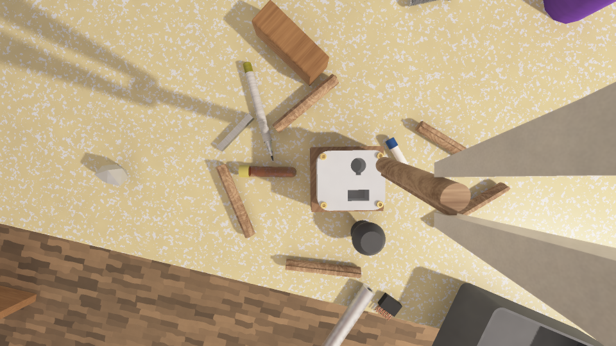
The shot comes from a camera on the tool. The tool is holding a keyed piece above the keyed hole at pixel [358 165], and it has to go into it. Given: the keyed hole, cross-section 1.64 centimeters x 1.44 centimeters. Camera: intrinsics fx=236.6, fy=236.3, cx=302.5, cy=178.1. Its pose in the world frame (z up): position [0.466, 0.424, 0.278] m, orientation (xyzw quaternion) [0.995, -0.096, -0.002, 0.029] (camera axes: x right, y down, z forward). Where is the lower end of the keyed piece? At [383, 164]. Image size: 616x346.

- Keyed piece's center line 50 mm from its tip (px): [413, 178]
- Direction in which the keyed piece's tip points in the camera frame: [-0.01, -0.21, 0.98]
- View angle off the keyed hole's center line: 13°
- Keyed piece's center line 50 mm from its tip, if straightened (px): [414, 165]
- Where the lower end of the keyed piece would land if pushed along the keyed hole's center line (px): [369, 164]

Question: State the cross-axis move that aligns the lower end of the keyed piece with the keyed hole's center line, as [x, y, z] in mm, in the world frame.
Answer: [-10.6, 1.5, 0.0]

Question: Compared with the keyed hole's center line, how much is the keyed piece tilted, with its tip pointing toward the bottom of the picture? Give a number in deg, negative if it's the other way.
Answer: -9

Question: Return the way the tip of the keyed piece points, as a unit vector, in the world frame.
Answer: [0.02, 0.15, -0.99]

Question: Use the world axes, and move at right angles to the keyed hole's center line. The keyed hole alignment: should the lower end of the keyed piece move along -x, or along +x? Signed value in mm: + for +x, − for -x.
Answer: -11

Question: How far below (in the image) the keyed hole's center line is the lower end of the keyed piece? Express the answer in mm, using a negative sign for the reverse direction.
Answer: -1

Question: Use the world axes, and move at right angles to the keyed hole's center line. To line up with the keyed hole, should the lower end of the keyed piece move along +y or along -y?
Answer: +y
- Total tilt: 9°
